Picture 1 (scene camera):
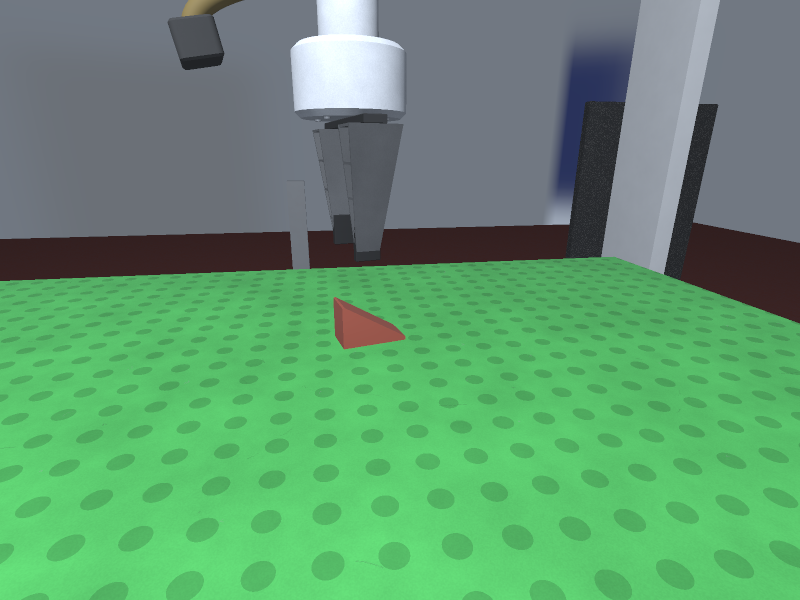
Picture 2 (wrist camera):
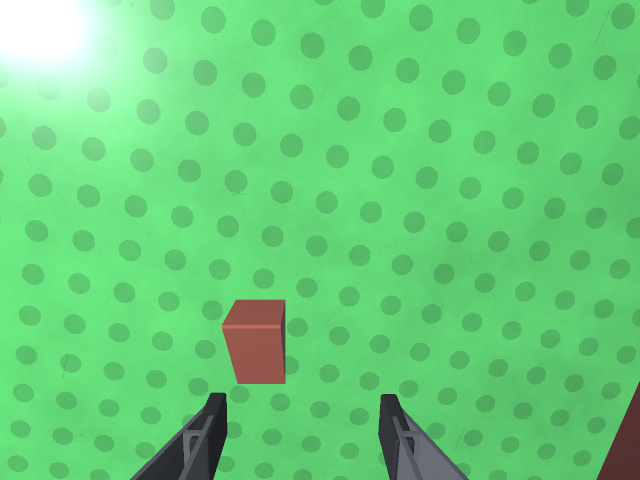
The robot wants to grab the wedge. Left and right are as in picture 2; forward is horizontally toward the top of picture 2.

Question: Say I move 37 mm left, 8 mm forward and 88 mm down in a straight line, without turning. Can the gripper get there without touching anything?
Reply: No
